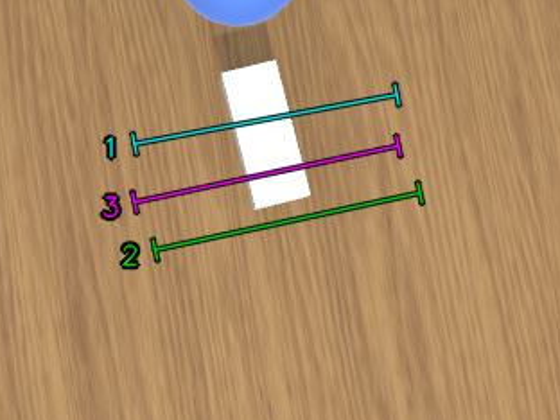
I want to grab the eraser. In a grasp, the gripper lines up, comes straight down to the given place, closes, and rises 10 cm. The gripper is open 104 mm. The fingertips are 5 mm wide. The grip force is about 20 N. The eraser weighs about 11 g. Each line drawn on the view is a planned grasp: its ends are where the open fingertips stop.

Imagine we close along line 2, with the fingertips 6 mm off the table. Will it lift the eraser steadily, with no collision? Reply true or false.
false
